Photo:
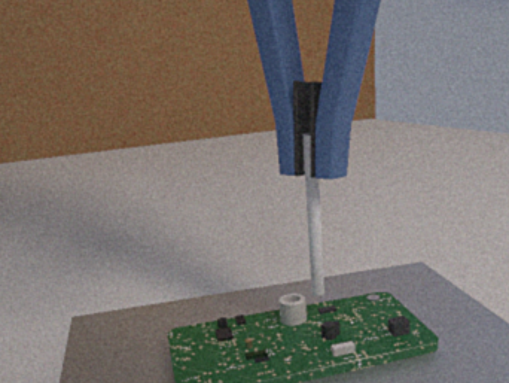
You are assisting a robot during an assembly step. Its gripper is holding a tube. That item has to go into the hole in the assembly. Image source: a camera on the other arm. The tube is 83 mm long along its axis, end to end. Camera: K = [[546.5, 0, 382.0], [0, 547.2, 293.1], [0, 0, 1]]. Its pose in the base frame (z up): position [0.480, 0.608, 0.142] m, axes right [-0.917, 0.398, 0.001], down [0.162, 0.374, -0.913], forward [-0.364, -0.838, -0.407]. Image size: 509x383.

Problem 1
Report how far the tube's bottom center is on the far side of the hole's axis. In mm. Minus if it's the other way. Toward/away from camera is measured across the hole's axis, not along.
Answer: +5.2

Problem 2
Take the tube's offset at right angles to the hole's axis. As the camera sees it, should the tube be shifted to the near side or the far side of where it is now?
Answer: the near side

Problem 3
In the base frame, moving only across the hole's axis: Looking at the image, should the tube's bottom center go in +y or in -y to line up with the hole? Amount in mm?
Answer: +y, 1.6 mm

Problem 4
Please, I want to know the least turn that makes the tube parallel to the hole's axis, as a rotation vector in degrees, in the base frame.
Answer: [0, 0, 0]

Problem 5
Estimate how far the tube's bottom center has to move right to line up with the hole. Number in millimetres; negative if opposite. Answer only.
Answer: -13.9

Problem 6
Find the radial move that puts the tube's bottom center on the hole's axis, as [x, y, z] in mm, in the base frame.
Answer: [14.8, 1.6, 0.0]
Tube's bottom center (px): (318, 292)
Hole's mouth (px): (292, 298)
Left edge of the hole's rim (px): (283, 299)
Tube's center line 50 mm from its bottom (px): (313, 202)
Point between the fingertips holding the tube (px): (313, 175)
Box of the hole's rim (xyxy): [283, 295, 300, 302]
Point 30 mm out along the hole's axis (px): (288, 244)
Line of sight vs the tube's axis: 66°

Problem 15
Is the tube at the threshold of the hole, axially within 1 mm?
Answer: Yes
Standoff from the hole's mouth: 0.1 mm
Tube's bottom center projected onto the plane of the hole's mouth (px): (318, 293)
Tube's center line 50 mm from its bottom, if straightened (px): (313, 202)
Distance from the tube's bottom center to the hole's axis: 14.9 mm
